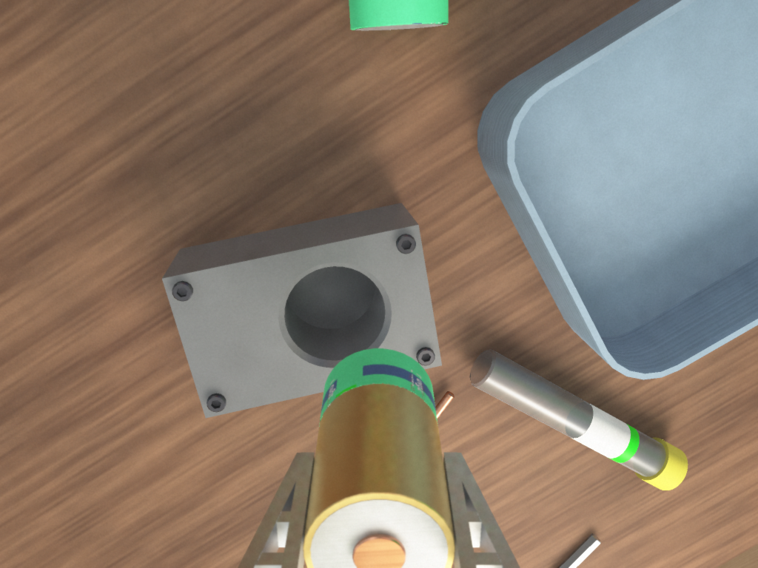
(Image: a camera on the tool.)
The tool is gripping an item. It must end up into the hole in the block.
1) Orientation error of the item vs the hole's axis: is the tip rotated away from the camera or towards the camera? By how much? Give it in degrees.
3.9° towards

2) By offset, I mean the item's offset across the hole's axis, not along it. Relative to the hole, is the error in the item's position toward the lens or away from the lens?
Away from the lens

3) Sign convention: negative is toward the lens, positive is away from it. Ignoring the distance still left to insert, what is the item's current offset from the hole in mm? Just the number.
13

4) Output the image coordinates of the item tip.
[378, 395]

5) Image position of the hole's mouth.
[335, 316]

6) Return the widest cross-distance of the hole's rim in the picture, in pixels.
102

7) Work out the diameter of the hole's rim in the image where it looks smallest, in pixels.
94

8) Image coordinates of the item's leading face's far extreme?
[387, 439]

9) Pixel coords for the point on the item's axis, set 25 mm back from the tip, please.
[378, 448]

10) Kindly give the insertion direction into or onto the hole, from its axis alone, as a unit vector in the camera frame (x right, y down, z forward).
[-0.12, -0.32, 0.94]

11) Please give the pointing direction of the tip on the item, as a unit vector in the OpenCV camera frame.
[0.00, -0.40, 0.91]

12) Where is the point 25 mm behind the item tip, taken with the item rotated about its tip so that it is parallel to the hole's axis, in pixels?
[390, 440]

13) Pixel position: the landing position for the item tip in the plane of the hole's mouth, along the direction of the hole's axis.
[365, 343]
